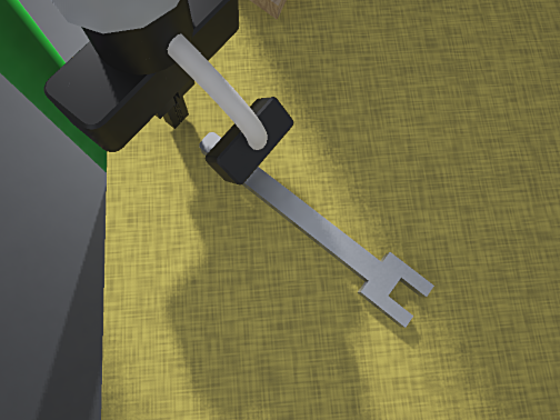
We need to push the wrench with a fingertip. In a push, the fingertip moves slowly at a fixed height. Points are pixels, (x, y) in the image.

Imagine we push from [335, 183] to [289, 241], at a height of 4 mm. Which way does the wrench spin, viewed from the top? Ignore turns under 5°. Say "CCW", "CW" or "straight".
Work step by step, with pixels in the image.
In the image, it goes mostly down.
The center of mass is at [316, 227].
The push's line passes left of the center of mass.
Pushing down, left of the center of mass, turns it counterclockwise.
Answer: CCW
